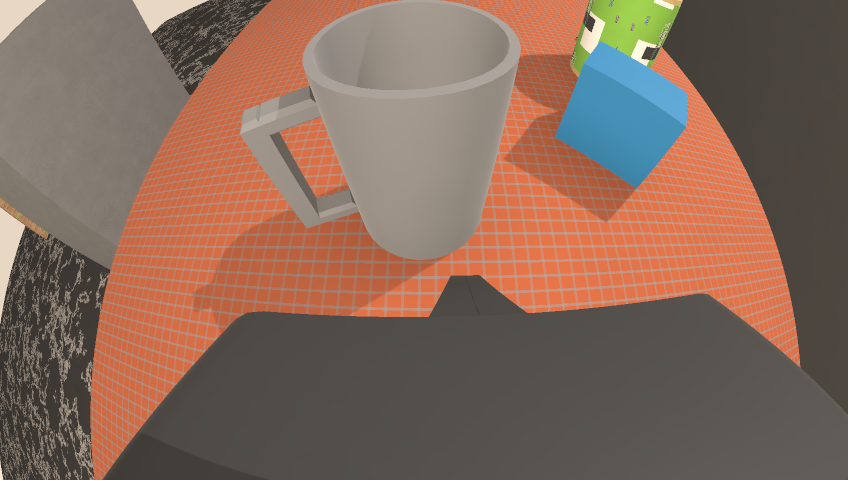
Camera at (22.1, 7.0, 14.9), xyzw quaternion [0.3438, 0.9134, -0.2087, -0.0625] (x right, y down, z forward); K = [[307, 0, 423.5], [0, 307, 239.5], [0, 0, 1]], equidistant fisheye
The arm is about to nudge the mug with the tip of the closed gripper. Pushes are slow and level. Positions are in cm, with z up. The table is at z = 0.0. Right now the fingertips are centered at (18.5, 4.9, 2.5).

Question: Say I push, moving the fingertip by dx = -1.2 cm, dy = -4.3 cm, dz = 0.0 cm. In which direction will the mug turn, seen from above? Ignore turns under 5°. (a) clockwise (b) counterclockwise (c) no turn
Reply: c

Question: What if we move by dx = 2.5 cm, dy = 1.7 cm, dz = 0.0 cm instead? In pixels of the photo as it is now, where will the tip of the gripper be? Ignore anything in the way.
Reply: (447, 349)

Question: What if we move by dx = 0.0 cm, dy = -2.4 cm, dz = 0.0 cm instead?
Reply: (427, 241)

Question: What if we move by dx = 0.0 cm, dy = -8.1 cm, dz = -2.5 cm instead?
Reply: (364, 193)

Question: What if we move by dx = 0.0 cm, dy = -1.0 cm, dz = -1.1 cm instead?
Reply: (447, 271)
